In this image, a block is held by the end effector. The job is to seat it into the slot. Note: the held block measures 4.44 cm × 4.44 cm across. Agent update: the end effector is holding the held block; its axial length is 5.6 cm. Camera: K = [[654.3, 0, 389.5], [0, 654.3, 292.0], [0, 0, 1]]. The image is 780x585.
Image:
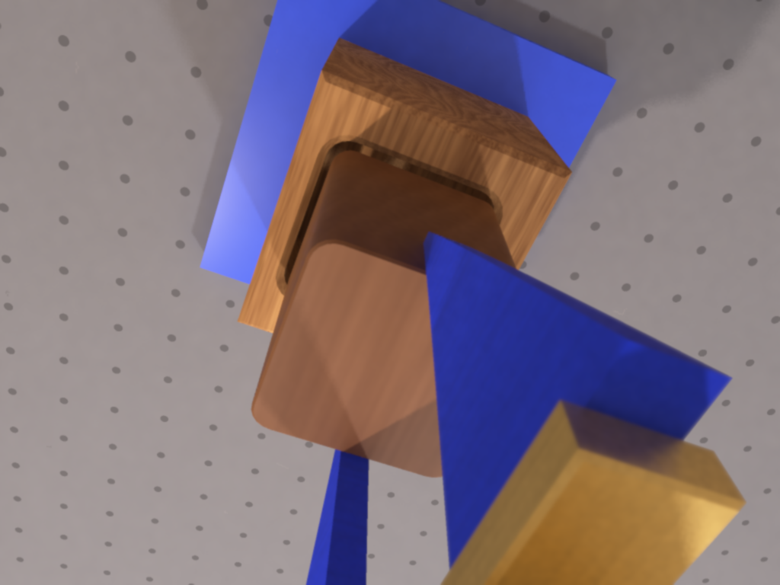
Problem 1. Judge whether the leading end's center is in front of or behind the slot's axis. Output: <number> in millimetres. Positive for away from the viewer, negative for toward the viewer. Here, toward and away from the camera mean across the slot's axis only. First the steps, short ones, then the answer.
Leading end at x=389, y=251, slot at x=386, y=247
Gap along the axis ≈ 1.4 mm
Pushed straight in, it lands at x=389, y=248
Its miss has a component of 1.0 px away from the viewer
Scale that way ≈ 3.42 px/mm
Offset = 1.0 / 3.42 = 0.3 mm
=> 0.3
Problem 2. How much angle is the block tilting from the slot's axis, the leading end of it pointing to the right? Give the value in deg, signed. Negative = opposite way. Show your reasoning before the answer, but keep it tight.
Leading end at x=389, y=251
50 mm back along its center line: x=389, y=356
If it were straight, that would be at x=389, y=356
The difference has a component of 0.0 px to the right
At about 5.06 px/mm, that's 0.0 / 5.06 = 0.0 mm
Its rear end leans asin(0.0 / 50) = 0° that way
=> 0
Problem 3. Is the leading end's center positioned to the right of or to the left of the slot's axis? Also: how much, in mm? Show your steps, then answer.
Leading end at x=389, y=251, slot at x=386, y=247
Gap along the axis ≈ 1.4 mm
Pushed straight in, it lands at x=389, y=248
Its miss has a component of 2.8 px to the right
Scale that way ≈ 3.75 px/mm
Offset = 2.8 / 3.75 = 0.7 mm
=> 0.7 mm right
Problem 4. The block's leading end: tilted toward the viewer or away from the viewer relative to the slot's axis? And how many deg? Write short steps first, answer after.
Leading end at x=389, y=251
50 mm back along its center line: x=389, y=356
If it were straight, that would be at x=389, y=356
The difference has a component of 0.2 px toward the viewer
At about 4.22 px/mm, that's 0.2 / 4.22 = 0.0 mm
Its rear end leans asin(0.0 / 50) = 0° that way
=> 0 deg
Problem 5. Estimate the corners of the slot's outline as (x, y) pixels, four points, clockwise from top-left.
x=333, y=135, x=503, y=201, x=431, y=343, x=277, y=290
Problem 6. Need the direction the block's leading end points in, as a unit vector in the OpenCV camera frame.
[0.00, -0.47, 0.88]
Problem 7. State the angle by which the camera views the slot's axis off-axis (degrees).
24
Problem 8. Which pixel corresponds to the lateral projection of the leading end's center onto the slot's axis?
x=386, y=250
